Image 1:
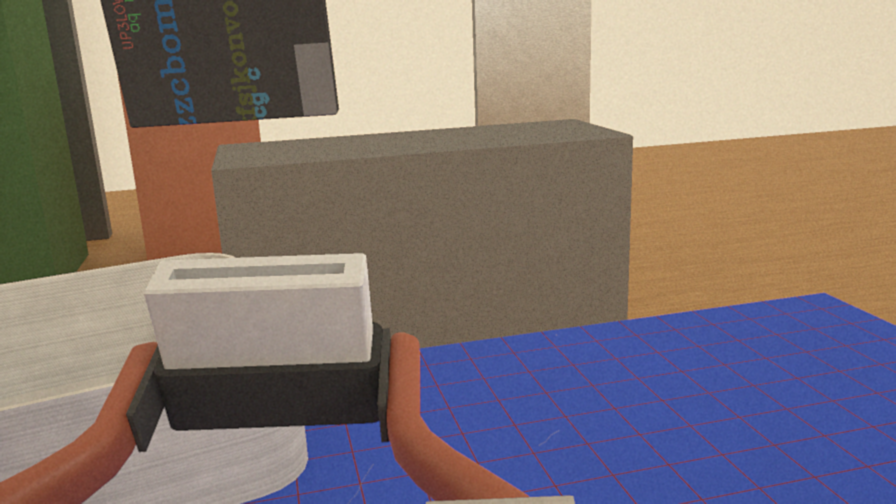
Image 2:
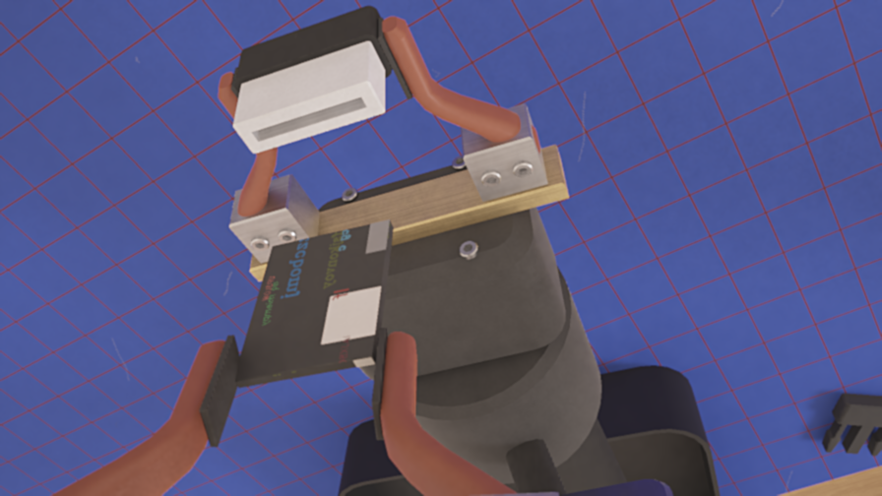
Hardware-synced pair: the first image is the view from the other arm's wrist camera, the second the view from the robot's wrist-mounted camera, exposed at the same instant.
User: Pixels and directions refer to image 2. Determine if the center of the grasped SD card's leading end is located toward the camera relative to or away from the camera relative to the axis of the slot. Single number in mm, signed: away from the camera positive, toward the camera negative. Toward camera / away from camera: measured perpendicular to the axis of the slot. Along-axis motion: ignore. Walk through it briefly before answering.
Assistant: Image 2: leading end at (332, 236), slot at (308, 119)
Image 1: leading end at (235, 119), slot at (257, 271)
Let g be the gap along the axis, d the offset away from image 2's camera, and s the offset to the right in image 2
s ≈ 6.4 mm
In image 2 it looks 20.9 mm out along the axis: 0.65 g + 0.76 d - 0.02 s = 20.9
In image 1 it looks 17.8 mm out along the axis: 0.85 g - 0.37 d - 0.37 s = 17.8
Solving: g = 26.1 mm, d = 5.4 mm
Answer: 5.4
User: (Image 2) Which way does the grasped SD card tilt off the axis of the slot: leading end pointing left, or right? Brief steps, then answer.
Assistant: Leading end at (332, 236)
30 mm back along its center line: (305, 363)
If it were straight, that would be at (323, 375)
The difference has a component of 19.0 px left
At about 6.3 px/mm, that's 19.0 / 6.3 = 3.0 mm
Its tail end leans asin(3.0 / 30) = 6° that way, so its leading end points right
Answer: right
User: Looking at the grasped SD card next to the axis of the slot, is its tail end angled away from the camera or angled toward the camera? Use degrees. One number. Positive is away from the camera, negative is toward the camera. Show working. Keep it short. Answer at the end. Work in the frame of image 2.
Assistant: Leading end at (332, 236)
30 mm back along its center line: (305, 363)
If it were straight, that would be at (323, 375)
The difference has a component of 9.4 px toward the camera
At about 3.27 px/mm, that's 9.4 / 3.27 = 2.9 mm
Its tail end leans asin(2.9 / 30) = 6° that way, so its leading end points away from the camera
Answer: -6
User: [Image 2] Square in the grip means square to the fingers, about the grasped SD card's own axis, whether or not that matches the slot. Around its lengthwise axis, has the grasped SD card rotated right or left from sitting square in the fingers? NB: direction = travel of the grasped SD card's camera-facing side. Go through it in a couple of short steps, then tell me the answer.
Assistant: Across its leading end, its midline runs from (274, 249) to (391, 222)
Square in the fingers, that would run from (269, 237) to (395, 235)
So it's rolled about 15° left
Answer: left
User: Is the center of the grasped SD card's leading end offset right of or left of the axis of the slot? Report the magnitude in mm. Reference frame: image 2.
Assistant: right, 6.4 mm
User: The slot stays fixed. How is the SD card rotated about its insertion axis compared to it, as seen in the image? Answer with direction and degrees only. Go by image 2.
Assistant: clockwise 2 degrees
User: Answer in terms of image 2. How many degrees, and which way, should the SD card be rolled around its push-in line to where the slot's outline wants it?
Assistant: 2° counterclockwise.
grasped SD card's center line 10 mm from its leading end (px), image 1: (219, 31)
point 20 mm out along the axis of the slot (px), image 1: (234, 141)
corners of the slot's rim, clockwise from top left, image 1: (173, 268), (345, 262), (343, 273), (168, 279)
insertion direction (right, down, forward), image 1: [0.02, 0.85, 0.52]
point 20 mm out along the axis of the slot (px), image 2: (301, 189)
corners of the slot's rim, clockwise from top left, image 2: (251, 132), (361, 96), (367, 107), (258, 142)
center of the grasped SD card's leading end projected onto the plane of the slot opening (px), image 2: (338, 143)
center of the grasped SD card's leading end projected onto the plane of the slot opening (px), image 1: (268, 302)
